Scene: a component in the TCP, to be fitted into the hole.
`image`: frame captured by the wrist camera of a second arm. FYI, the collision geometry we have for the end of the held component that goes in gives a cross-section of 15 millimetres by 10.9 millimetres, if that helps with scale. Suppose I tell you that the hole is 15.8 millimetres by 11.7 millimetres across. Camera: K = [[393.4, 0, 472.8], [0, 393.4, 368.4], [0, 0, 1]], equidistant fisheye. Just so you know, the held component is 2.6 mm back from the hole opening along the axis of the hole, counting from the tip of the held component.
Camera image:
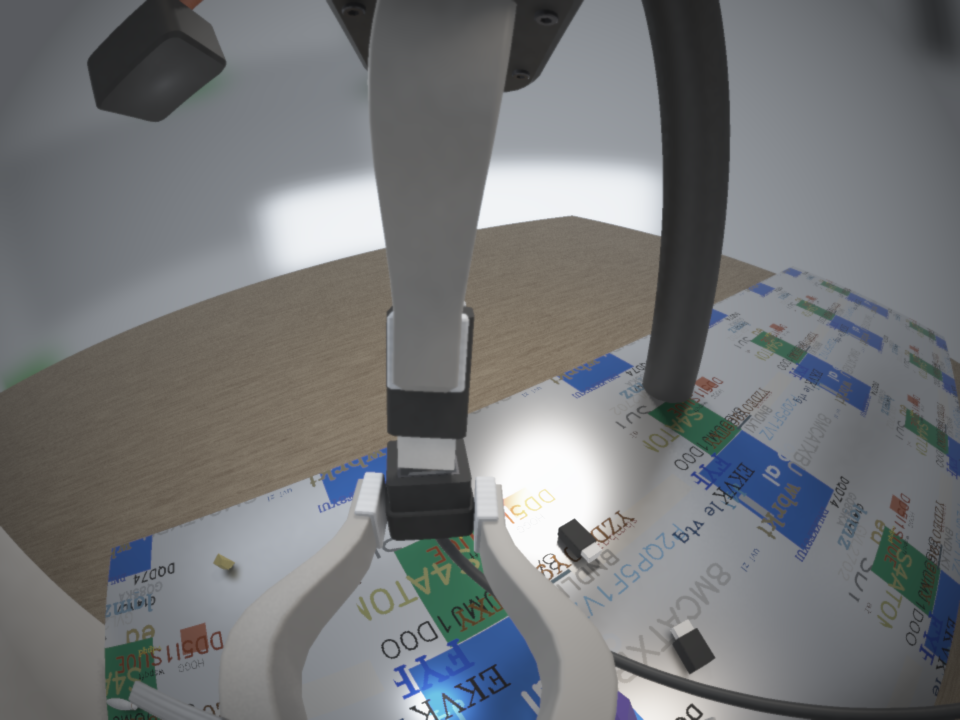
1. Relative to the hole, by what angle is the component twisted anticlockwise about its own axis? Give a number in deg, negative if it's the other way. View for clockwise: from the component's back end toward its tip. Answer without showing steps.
-7
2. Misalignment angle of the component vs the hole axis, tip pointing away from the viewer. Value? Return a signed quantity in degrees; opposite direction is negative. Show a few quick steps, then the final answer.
If it were straight, the component would be seen about 47° from end-on
It's seen about 58° from end-on
Its back end leans 58 - 47 = 11° away from the viewer, so its tip points toward the viewer
So: -11
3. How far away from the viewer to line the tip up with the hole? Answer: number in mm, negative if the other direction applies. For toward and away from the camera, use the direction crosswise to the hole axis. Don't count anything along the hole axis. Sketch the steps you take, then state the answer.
Tip at [427, 458], hole at [427, 460]
Gap along the axis ≈ 2.6 mm
Pushed straight in, it lands at [427, 465]
Its miss has a component of 5.3 px toward the viewer
Scale that way ≈ 2.38 px/mm
Offset = 5.3 / 2.38 = 2.2 mm
So: 2.2
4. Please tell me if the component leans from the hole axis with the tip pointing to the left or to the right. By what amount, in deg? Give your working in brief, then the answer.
Tip at [427, 458]
10 mm back along its center line: [427, 427]
If it were straight, that would be at [426, 431]
The difference has a component of 1.9 px to the right
At about 3.74 px/mm, that's 1.9 / 3.74 = 0.5 mm
Its back end leans asin(0.5 / 10) = 3° that way, so its tip points to the left
So: Left, 3 deg
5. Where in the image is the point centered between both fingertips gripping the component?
[428, 371]
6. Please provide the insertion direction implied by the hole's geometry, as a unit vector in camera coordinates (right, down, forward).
[-0.04, 0.87, 0.49]
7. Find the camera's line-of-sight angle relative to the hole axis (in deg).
47 deg
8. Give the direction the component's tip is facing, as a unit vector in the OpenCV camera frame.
[-0.07, 0.94, 0.32]
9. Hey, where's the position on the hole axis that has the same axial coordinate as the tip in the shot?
[426, 453]
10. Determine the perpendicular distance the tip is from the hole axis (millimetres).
2.2 mm
